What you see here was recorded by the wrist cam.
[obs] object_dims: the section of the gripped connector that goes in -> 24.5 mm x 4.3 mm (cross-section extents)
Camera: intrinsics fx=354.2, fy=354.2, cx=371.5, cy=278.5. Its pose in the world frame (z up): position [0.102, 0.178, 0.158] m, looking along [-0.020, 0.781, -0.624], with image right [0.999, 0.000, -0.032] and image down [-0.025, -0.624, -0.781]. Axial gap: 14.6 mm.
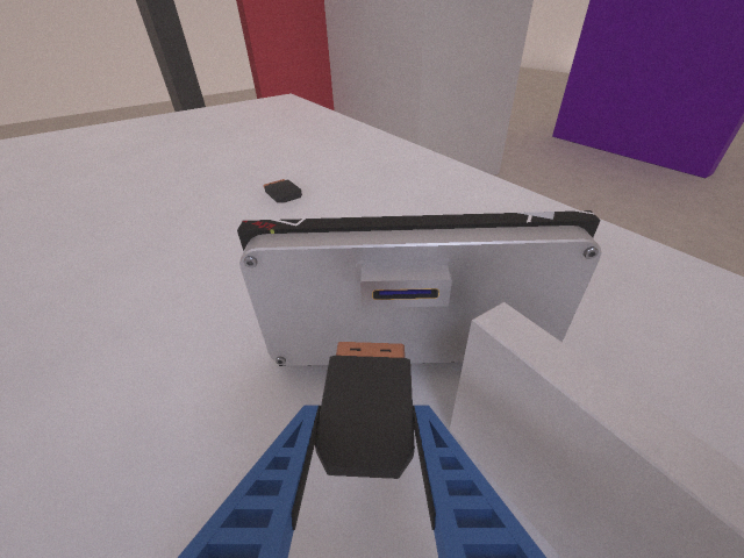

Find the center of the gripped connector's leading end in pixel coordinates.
(371, 346)
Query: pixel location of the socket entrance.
(405, 294)
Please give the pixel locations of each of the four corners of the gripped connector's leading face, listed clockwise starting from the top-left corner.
(337, 340), (404, 343), (404, 351), (338, 348)
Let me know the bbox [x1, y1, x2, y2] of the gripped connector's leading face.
[337, 340, 404, 351]
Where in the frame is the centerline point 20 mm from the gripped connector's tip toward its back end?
(368, 393)
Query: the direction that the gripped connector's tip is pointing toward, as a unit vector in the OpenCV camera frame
[0.05, -0.61, 0.79]
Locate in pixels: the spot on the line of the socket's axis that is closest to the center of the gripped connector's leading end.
(408, 322)
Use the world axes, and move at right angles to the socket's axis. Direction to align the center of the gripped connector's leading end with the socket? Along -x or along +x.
+x
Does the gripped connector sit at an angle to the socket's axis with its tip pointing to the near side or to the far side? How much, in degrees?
far side, 1.1 degrees
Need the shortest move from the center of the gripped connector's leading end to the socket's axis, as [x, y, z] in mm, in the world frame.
[13.5, 0.0, 12.1]
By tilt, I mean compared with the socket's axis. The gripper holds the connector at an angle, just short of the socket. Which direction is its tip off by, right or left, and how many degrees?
Right, 2.6 degrees
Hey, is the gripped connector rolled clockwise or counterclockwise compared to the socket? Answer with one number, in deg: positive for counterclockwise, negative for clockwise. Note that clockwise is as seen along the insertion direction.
-1.8
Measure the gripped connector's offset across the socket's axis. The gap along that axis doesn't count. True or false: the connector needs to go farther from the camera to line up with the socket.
False
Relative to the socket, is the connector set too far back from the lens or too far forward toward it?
Too far back from the lens, 11.6 mm.
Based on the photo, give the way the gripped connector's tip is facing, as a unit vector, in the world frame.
[0.05, 1.00, -0.02]
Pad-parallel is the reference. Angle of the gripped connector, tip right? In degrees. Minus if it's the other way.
2.7
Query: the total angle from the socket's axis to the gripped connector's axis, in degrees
2.8 degrees
